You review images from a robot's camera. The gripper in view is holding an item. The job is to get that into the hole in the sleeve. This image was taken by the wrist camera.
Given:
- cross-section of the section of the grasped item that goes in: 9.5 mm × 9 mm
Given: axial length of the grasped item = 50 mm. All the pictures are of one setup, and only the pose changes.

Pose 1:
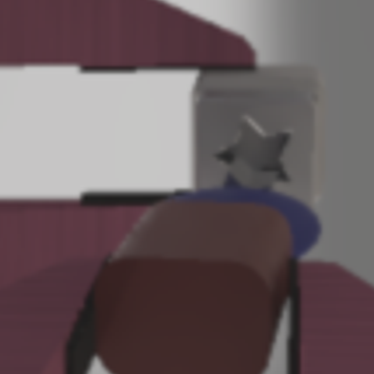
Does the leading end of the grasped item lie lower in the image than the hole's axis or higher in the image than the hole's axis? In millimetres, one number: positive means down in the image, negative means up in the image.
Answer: +1.8

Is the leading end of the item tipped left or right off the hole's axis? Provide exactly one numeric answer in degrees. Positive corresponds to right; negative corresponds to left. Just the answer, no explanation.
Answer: +5

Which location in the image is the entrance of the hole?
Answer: (256, 156)

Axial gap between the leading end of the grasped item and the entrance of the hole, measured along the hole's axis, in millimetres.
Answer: Unclear from nearly end-on: about 3 to 22 mm. A side view would help.

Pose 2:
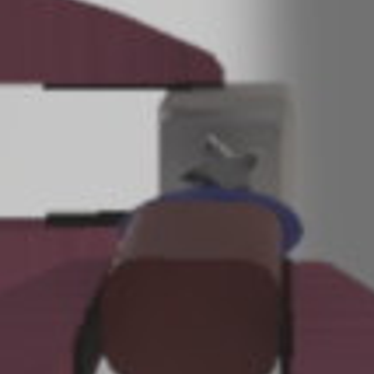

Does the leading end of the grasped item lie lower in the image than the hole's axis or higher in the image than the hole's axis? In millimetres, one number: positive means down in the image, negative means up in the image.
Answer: 0.0

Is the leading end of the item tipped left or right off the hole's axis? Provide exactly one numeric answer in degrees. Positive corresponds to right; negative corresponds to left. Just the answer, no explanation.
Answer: 0

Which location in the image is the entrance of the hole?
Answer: (222, 178)

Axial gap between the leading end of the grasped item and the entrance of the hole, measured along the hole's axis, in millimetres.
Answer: Unclear from nearly end-on: about 0 to 16 mm. A side view would help.

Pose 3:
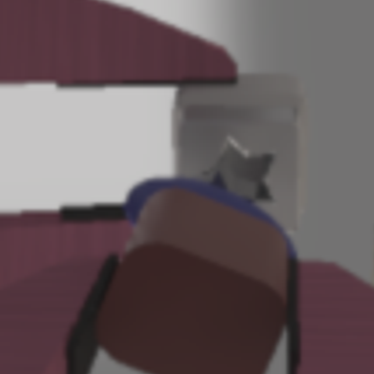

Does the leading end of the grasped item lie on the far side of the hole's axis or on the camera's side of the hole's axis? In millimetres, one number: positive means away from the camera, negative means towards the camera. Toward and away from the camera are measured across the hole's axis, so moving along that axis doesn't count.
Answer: -1.0

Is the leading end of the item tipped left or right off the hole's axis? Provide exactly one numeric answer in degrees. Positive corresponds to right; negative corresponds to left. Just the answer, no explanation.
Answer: +2

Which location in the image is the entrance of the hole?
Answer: (240, 178)

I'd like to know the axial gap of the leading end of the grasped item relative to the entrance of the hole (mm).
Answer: 7.8

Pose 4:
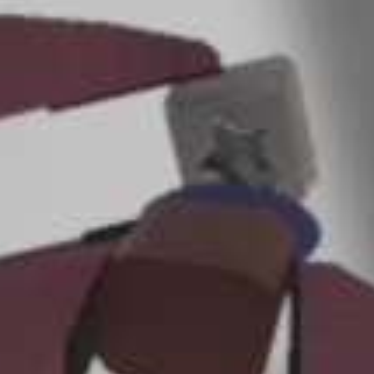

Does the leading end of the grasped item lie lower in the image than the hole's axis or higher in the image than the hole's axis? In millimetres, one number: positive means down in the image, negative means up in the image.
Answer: +1.8

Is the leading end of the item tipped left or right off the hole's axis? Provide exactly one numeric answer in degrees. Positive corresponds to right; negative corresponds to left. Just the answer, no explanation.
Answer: +5

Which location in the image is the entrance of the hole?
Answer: (238, 157)

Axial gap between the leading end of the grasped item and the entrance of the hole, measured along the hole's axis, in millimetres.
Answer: Unclear from nearly end-on: about 0 to 18 mm. A side view would help.

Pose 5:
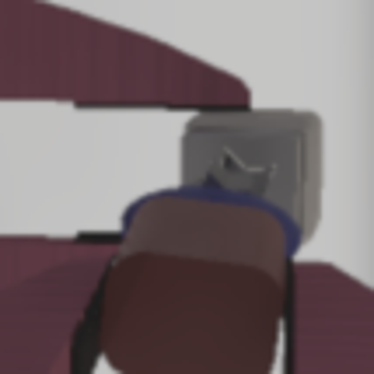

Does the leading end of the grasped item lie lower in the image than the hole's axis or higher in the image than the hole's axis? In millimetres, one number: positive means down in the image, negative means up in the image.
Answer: -1.8

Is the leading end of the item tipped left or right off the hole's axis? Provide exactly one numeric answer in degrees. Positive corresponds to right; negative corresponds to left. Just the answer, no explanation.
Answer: -6

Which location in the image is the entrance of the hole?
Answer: (238, 192)

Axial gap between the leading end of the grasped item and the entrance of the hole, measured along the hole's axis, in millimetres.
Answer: Unclear from nearly end-on: about 1 to 19 mm. A side view would help.

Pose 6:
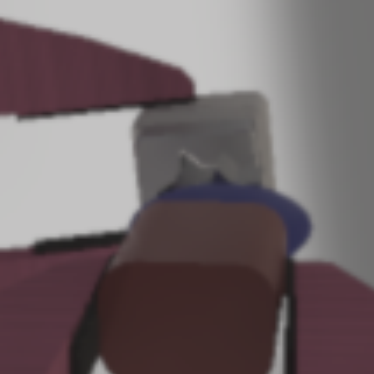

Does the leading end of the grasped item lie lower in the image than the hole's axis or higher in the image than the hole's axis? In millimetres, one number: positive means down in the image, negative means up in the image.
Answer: -2.9

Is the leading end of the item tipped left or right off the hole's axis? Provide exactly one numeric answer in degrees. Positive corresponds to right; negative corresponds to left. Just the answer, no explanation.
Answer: +3

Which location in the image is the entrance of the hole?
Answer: (199, 191)

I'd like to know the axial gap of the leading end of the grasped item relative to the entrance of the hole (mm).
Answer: 6.6
